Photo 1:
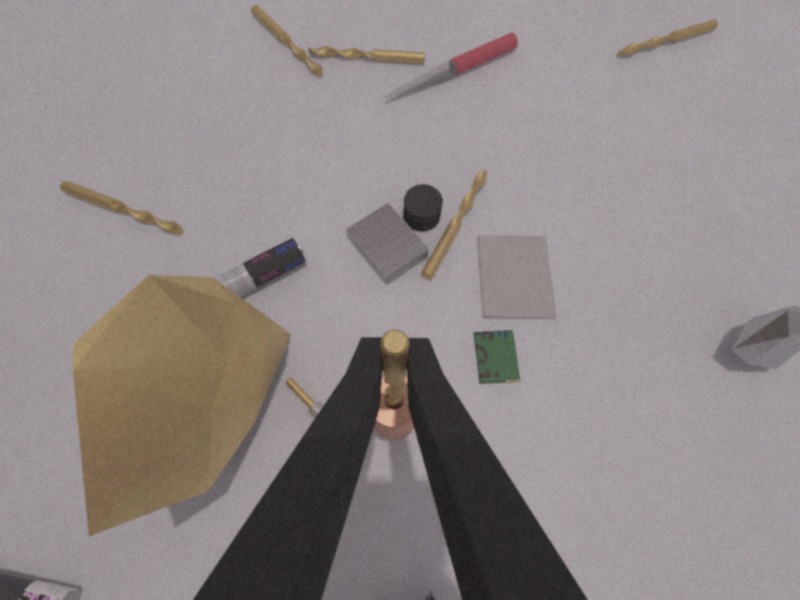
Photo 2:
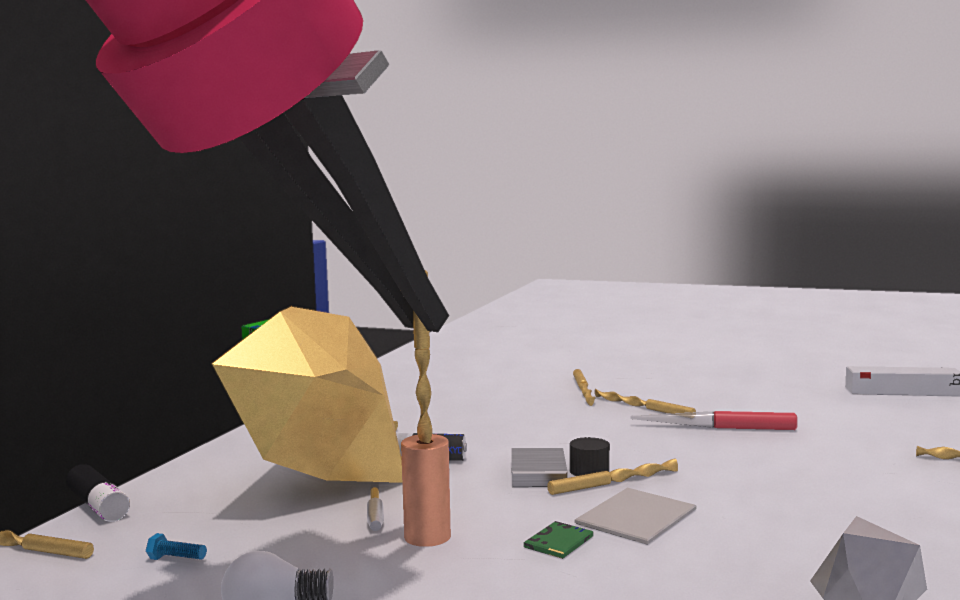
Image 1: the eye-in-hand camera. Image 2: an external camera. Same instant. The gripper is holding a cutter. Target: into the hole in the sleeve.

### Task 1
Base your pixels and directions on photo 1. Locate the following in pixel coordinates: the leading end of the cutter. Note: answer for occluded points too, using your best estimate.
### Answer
(394, 400)
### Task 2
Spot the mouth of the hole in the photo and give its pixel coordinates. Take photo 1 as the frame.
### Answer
(394, 400)
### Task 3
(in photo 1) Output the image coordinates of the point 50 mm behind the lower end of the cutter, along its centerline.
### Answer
(394, 366)
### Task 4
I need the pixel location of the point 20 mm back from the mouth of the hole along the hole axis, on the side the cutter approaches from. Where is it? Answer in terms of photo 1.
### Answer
(394, 389)
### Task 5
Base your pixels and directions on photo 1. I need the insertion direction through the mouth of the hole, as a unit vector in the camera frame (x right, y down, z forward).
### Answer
[-0.01, 0.38, 0.92]
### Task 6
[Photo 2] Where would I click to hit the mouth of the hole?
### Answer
(424, 441)
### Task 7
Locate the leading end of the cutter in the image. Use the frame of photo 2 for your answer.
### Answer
(424, 440)
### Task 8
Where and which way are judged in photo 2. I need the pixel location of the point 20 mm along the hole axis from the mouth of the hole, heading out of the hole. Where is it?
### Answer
(423, 396)
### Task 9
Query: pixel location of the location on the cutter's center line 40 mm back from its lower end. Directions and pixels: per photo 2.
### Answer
(422, 350)
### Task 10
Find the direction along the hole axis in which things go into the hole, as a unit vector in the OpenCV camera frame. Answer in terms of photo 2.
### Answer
[0.02, 0.99, 0.17]
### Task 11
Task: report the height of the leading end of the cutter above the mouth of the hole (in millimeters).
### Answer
0.2 mm
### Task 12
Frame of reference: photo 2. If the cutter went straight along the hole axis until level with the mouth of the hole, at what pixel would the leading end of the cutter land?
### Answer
(424, 441)
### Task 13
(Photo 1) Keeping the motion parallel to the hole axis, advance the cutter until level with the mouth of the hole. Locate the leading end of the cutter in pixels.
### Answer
(394, 400)
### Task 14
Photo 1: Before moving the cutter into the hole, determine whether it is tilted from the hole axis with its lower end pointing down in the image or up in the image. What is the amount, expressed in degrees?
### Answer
0°
